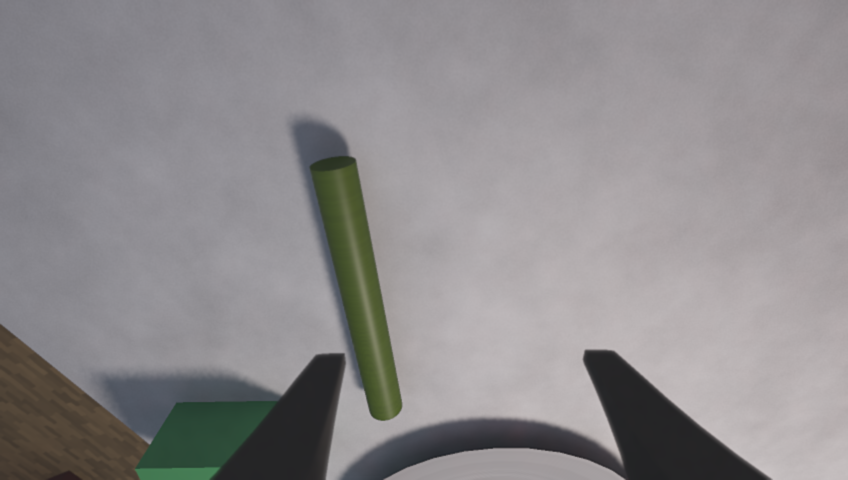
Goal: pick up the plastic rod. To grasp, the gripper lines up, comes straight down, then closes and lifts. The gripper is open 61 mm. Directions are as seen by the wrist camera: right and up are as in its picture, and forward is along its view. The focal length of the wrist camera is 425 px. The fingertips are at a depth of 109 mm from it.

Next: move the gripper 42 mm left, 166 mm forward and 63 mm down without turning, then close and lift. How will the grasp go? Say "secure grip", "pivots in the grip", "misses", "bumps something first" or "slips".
secure grip

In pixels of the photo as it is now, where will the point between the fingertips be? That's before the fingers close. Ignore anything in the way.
(374, 383)

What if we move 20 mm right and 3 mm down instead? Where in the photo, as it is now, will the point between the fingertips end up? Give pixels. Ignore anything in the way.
(543, 367)

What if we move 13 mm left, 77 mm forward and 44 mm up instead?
(418, 207)
